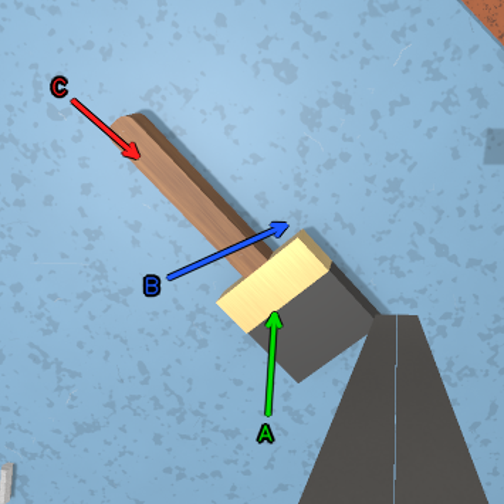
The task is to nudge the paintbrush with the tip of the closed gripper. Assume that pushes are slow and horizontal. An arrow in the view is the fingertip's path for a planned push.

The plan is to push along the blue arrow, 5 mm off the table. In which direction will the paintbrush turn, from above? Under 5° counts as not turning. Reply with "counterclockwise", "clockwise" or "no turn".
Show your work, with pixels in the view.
The push goes from [169, 277] to [285, 225].
In the view, it goes mostly right.
The center of mass is at [264, 270].
The push's line passes above the center of mass.
Pushing right, above the center of mass, turns it clockwise.
Answer: clockwise
